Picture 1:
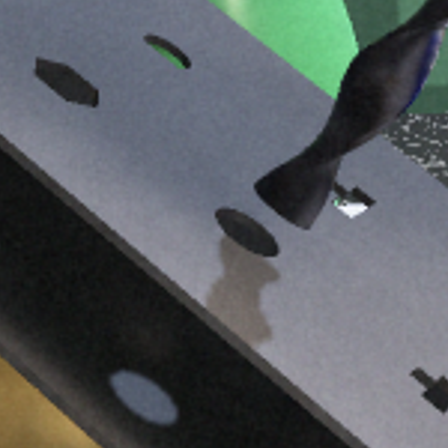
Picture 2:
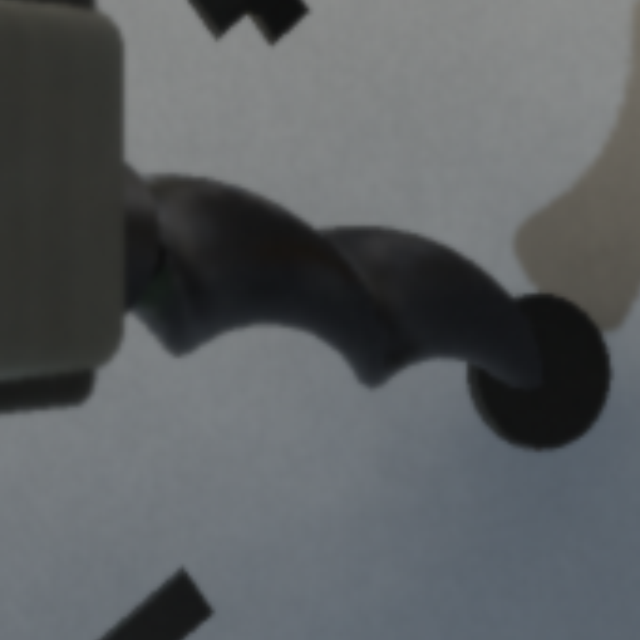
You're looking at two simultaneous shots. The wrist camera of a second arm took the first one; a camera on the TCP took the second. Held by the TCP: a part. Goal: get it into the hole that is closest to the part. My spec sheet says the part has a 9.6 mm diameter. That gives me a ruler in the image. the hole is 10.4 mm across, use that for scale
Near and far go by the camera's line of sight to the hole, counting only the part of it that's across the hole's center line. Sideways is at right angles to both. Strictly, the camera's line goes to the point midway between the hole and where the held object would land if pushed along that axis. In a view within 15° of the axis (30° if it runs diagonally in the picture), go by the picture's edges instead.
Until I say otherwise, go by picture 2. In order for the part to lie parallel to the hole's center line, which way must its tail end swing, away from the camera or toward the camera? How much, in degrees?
away, 3°
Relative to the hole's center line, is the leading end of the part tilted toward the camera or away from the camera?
away
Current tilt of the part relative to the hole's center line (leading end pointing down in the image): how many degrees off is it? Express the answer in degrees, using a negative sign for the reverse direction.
7
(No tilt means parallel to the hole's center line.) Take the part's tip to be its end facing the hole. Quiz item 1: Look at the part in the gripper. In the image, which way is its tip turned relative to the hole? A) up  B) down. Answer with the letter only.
B
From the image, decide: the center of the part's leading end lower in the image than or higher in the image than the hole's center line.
higher
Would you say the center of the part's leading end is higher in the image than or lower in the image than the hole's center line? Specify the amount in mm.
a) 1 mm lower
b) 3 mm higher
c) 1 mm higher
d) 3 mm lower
b
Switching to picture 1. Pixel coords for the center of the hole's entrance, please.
[247, 232]
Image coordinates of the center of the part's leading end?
[281, 207]
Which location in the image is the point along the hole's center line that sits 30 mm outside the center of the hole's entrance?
[365, 63]
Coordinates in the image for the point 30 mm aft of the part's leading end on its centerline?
[407, 49]
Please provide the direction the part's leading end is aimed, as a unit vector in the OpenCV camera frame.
[-0.47, 0.73, 0.49]
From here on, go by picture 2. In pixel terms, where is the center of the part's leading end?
[493, 332]
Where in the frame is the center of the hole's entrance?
[538, 371]
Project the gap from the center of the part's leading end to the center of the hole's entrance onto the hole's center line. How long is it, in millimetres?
7 mm
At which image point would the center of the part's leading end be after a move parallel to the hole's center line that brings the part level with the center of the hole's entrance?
[538, 328]
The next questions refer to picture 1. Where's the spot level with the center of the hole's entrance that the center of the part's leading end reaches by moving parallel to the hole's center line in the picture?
[254, 244]
